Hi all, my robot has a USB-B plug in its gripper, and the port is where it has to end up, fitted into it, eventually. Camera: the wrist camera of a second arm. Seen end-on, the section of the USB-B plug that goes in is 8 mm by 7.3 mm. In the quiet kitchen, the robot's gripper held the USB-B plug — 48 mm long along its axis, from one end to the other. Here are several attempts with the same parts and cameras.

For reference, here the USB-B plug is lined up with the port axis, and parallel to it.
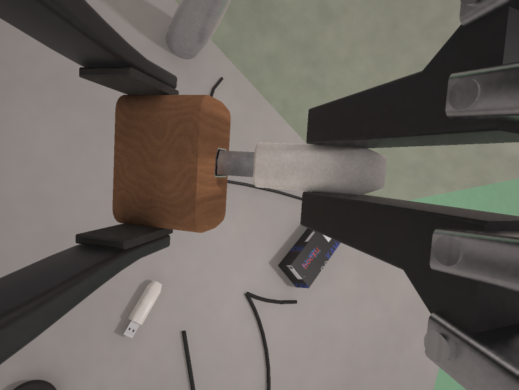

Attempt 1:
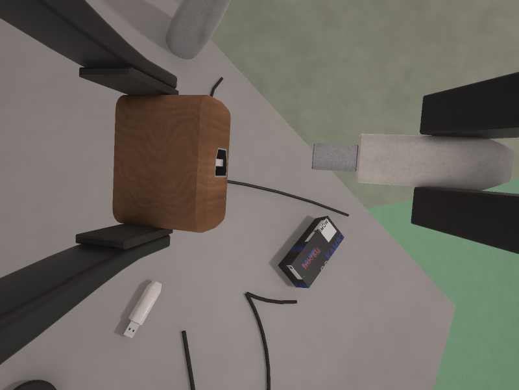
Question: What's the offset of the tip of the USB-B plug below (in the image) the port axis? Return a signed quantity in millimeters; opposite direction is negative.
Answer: -4
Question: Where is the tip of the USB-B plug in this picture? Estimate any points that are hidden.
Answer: [314, 156]
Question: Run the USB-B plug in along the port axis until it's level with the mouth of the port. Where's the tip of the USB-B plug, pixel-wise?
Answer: [221, 151]
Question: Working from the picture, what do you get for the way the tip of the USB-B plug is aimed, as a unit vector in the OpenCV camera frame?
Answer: [-0.96, -0.08, 0.27]

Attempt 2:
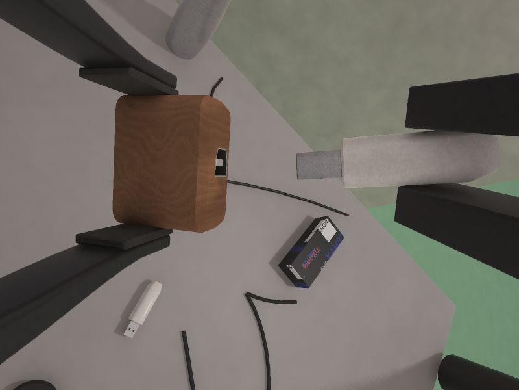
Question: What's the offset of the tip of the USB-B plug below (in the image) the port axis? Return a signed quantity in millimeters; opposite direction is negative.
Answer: 0
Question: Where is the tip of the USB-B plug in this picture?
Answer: [298, 166]
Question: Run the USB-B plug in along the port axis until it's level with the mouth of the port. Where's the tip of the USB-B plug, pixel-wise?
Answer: [217, 162]
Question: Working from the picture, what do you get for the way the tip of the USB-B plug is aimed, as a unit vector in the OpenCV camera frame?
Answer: [-0.96, 0.04, 0.28]
